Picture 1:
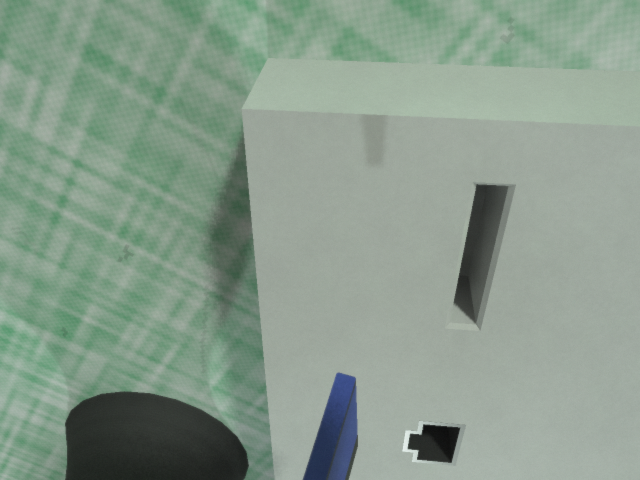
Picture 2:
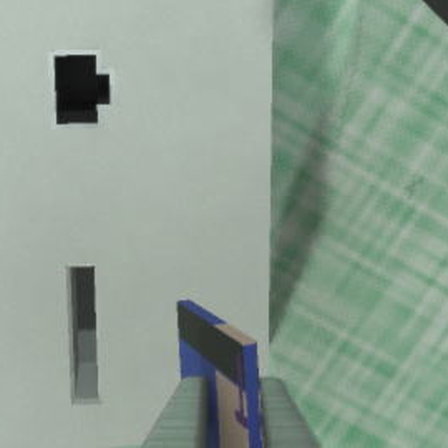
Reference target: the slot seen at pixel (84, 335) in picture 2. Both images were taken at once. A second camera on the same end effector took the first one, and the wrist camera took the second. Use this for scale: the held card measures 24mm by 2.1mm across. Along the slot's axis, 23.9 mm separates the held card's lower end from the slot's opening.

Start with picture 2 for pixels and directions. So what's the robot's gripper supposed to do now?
Tilt the held card's tail end 12° left and 18° away from the camera, pivoting on its leading end. Shift the held card 1.69 cm left and 0.57 cm away from the camera. Then slide it straight in.
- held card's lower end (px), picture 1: (349, 412)
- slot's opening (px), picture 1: (476, 263)
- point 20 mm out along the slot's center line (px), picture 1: (496, 370)
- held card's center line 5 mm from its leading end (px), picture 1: (337, 453)
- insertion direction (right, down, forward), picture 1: [0.10, -0.60, 0.79]
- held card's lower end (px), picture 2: (187, 379)
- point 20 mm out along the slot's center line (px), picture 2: (77, 400)
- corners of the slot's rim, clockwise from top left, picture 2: (70, 268), (94, 267), (98, 400), (74, 401)
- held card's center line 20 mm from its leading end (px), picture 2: (225, 415)
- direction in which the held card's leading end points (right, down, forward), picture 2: [-0.29, 0.09, 0.95]
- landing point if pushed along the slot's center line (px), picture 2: (179, 304)
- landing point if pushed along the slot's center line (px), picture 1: (359, 283)
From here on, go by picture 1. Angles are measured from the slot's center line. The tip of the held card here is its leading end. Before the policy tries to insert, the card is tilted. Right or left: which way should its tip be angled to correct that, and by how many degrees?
Left, 14 degrees
